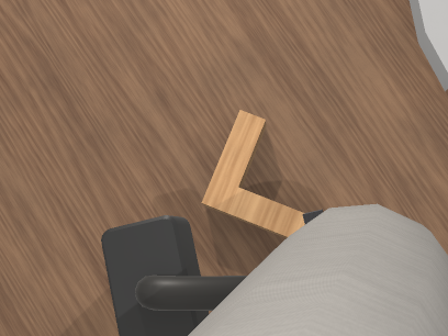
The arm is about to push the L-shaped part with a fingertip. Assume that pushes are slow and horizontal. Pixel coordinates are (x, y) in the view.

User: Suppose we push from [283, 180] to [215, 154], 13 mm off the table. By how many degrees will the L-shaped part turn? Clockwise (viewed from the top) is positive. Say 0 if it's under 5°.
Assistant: -27
